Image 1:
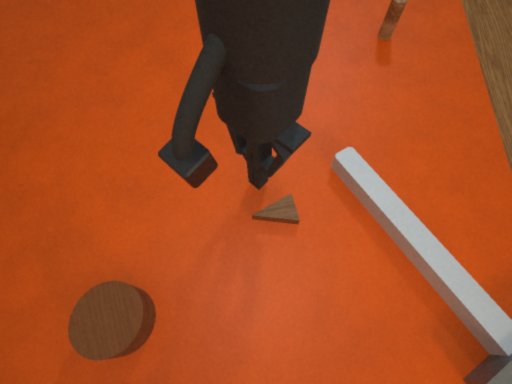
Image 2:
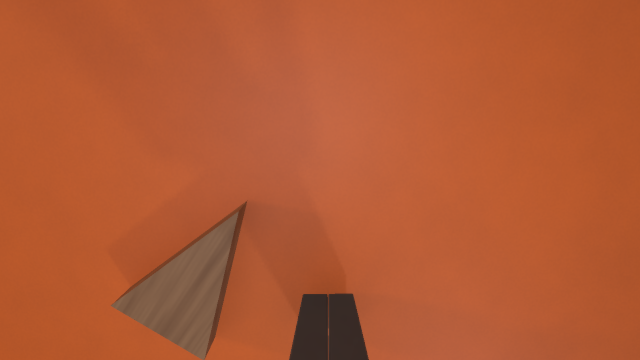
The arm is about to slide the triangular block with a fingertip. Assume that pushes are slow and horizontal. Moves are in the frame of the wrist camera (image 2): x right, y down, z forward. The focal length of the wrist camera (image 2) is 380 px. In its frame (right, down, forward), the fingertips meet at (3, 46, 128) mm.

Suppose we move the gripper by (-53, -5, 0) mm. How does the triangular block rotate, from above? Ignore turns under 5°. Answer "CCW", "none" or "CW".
CW

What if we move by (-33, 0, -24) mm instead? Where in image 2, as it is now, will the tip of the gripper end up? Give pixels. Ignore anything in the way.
(210, 347)

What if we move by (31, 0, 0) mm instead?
(420, 316)
